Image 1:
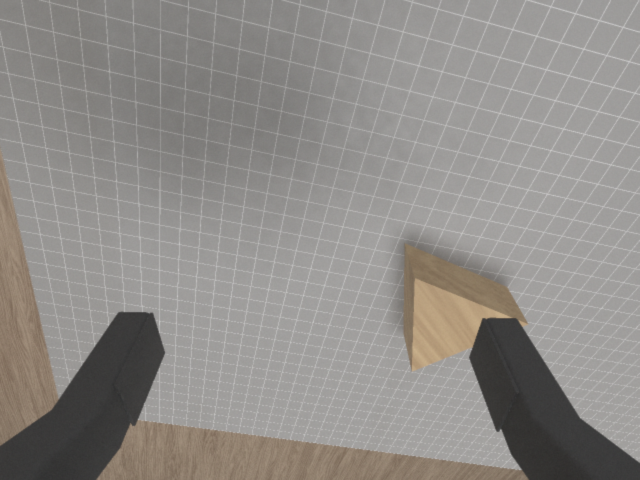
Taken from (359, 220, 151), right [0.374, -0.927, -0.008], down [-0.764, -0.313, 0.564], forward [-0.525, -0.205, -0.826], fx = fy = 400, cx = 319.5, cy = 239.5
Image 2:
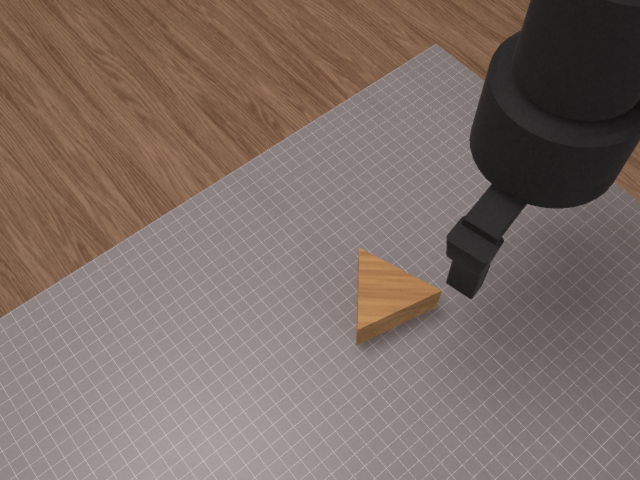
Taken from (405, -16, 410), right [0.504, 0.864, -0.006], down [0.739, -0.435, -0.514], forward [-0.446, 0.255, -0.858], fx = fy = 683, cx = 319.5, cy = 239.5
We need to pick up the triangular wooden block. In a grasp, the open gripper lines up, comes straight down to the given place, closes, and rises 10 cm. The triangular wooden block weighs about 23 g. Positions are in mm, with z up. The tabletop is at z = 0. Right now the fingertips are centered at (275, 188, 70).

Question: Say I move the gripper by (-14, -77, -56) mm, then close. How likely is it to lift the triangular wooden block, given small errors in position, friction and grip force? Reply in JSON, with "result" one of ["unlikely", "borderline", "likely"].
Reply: {"result": "likely"}

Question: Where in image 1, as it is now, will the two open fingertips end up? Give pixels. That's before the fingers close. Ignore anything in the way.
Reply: (362, 306) and (560, 309)

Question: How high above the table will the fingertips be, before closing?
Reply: 14 mm

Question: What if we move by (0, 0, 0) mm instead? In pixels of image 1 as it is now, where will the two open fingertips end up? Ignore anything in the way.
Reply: (159, 333) and (475, 338)

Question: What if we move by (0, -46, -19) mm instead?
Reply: (307, 327) and (567, 331)
